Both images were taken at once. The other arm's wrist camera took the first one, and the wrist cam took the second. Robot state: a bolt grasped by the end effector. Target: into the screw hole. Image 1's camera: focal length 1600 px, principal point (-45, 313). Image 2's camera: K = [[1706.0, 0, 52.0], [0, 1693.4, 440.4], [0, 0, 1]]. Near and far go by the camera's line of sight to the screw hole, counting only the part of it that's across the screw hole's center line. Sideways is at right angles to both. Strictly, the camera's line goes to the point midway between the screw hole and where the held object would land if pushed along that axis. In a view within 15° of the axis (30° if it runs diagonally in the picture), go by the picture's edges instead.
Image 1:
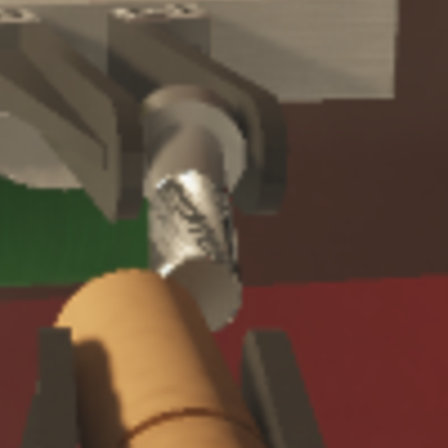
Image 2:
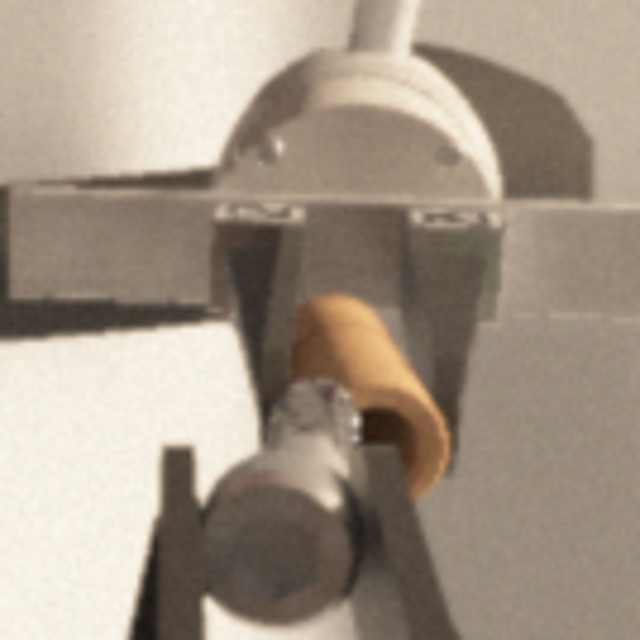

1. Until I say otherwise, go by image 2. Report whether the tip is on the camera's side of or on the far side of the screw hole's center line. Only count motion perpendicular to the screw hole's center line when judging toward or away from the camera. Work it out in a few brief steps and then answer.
Image 2: tip at (315, 417), screw hole at (376, 450)
Image 1: tip at (196, 296), screw hole at (128, 337)
Let g be the gap along the axis, d the offset away from image 2's camera, and s the offset to the right in image 2
s ≈ -5.0 mm
In image 2 it looks -6.4 mm out along the axis: 0.32 g + 0.95 d + 0.04 s = -6.4
In image 1 it looks 1.6 mm out along the axis: 0.48 g - 0.62 d + 0.62 s = 1.6
Solving: g = 0.9 mm, d = -6.8 mm
Answer: Camera's side

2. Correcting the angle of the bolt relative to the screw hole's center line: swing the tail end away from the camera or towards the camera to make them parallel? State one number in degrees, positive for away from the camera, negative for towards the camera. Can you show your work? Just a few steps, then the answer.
Tip at (315, 417)
30 mm back along its center line: (292, 492)
If it were straight, that would be at (345, 498)
The difference has a component of 23.5 px towards the camera
At about 9.46 px/mm, that's 23.5 / 9.46 = 2.5 mm
Its tail end leans asin(2.5 / 30) = 5° that way, so its tip points away from the camera
Answer: 5

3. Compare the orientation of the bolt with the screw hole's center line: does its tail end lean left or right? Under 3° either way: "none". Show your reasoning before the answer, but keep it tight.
Tip at (315, 417)
30 mm back along its center line: (292, 492)
If it were straight, that would be at (345, 498)
The difference has a component of 45.9 px left
At about 10.1 px/mm, that's 45.9 / 10.1 = 4.5 mm
Its tail end leans asin(4.5 / 30) = 9° that way, so its tip points right
Answer: Left
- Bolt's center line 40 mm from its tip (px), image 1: (186, 162)
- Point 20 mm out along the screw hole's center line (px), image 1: (100, 262)
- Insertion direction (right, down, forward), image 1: [0.07, 0.44, -0.90]
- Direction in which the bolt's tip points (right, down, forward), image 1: [-0.10, 0.45, -0.89]
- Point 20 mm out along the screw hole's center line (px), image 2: (401, 504)
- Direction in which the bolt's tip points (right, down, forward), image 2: [0.22, -0.26, 0.94]
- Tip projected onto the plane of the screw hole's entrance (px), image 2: (314, 415)
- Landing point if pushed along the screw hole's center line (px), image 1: (198, 300)

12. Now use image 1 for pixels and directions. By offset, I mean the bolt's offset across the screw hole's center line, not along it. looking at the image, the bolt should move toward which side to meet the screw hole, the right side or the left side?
the left side

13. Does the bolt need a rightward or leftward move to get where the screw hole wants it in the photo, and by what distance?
Leftward, 8.5 mm
